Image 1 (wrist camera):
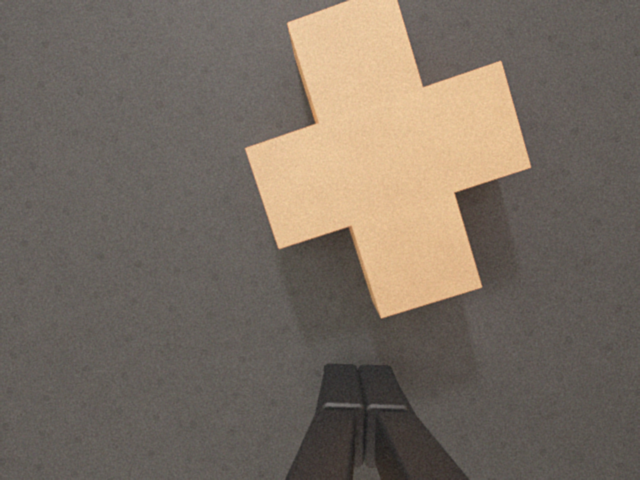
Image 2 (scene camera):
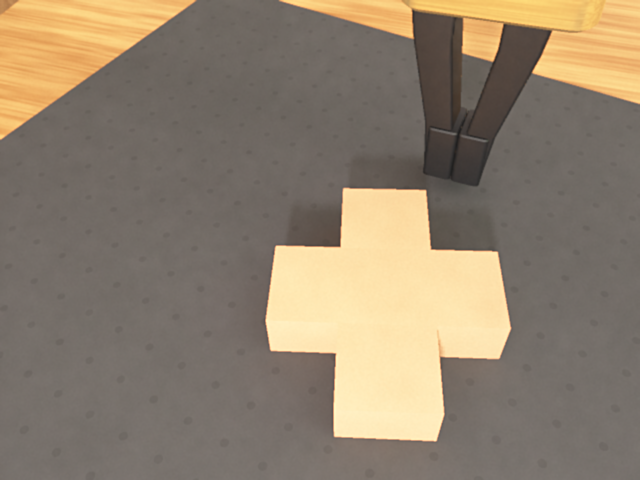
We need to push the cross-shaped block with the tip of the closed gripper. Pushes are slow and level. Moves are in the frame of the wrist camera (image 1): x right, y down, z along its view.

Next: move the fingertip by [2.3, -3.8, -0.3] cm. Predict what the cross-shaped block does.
It slides, and turns counterclockwise by about 15° (seen from above).

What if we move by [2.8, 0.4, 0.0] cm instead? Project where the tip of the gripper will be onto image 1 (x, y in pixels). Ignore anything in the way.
[443, 401]

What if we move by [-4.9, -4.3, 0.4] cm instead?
[211, 255]

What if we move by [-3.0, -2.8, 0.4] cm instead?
[267, 300]
